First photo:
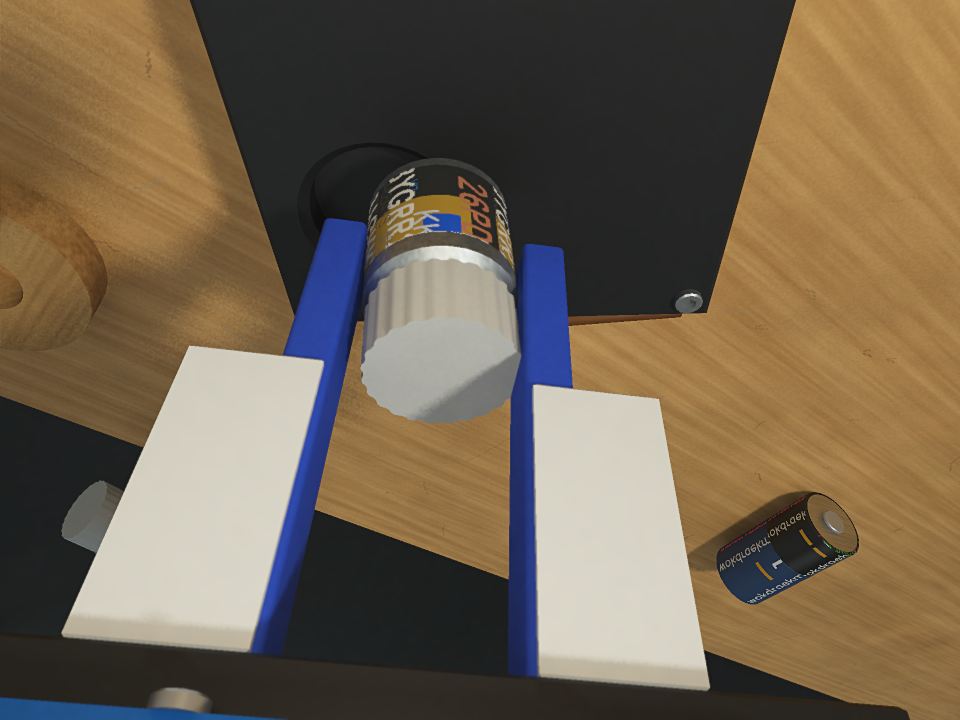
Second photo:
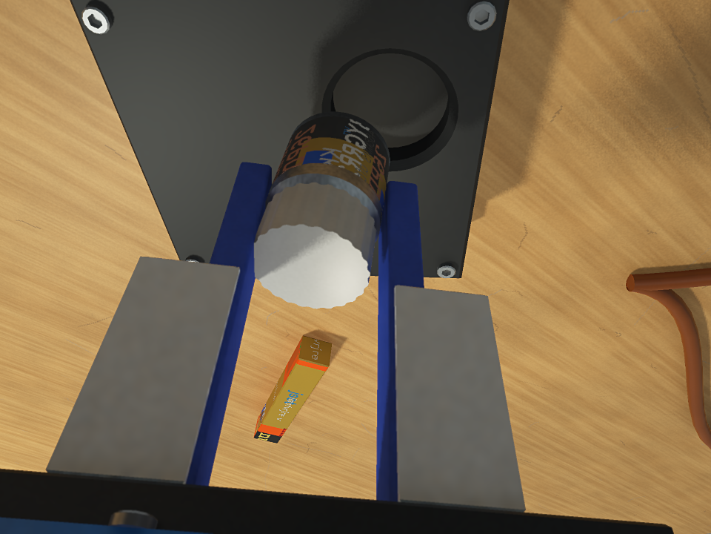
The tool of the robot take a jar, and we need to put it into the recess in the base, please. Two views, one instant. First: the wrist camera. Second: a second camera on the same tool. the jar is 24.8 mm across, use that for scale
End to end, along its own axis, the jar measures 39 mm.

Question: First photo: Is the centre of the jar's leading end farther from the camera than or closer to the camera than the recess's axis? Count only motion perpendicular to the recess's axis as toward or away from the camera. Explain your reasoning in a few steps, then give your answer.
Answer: The first photo: leading end at (438, 211), recess at (382, 218)
The second photo: leading end at (340, 153), recess at (389, 116)
Let g be the gap along the axis, d the offset away from the first photo's camera, and s the offset to the right in the first photo
s ≈ 10.2 mm
In the first photo it looks -3.1 mm out along the axis: 0.6 g + 0.8 d - 0.05 s = -3.1
In the second photo it looks 9.1 mm out along the axis: 0.51 g - 0.84 d - 0.16 s = 9.1
Solving: g = 7.0 mm, d = -8.5 mm
=> closer
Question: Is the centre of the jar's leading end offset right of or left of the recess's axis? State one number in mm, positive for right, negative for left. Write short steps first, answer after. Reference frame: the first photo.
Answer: Leading end at (438, 211), recess at (382, 218)
Gap along the axis ≈ 6.8 mm
Pushed straight in, it lands at (439, 190)
Its miss has a component of 53.3 px right
Scale that way ≈ 5.24 px/mm
Offset = 53.3 / 5.24 = 10.2 mm
=> 10.2
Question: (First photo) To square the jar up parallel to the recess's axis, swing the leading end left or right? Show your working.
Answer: Leading end at (438, 211)
30 mm back along its center line: (441, 329)
If it were straight, that would be at (429, 328)
The difference has a component of 12.2 px right
At about 6.53 px/mm, that's 12.2 / 6.53 = 1.9 mm
Its back end leans asin(1.9 / 30) = 4° that way, so its leading end points left
=> right
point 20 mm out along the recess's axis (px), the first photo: (371, 287)
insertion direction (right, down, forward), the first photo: [0.00, -0.74, 0.67]
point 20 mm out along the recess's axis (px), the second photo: (386, 165)
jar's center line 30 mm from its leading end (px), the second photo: (317, 237)
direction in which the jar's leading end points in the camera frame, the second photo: [0.13, -0.72, 0.68]
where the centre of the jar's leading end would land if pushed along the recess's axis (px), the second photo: (342, 137)
